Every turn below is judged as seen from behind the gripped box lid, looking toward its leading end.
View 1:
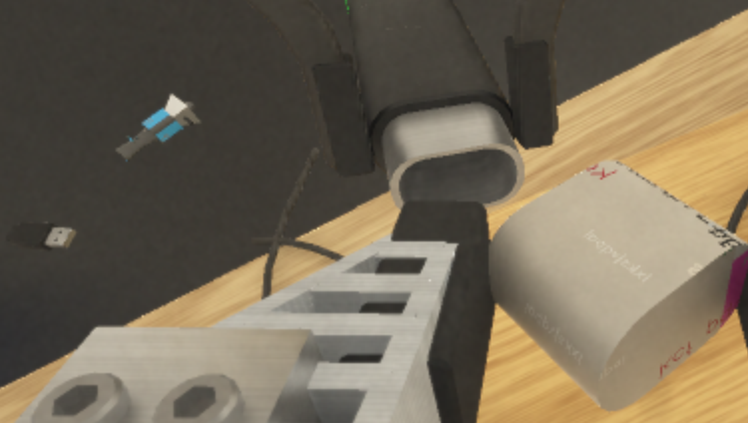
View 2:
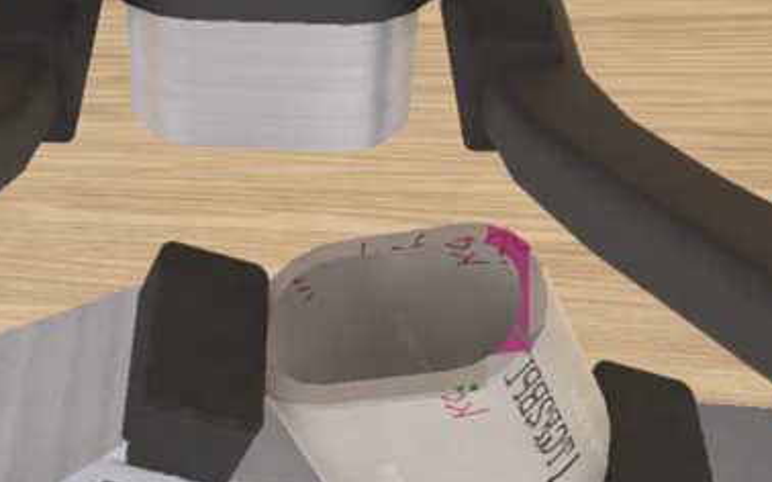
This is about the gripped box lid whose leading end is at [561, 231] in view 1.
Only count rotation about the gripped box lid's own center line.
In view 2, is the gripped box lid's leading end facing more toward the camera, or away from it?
Toward
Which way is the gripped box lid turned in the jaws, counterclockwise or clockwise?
Counterclockwise
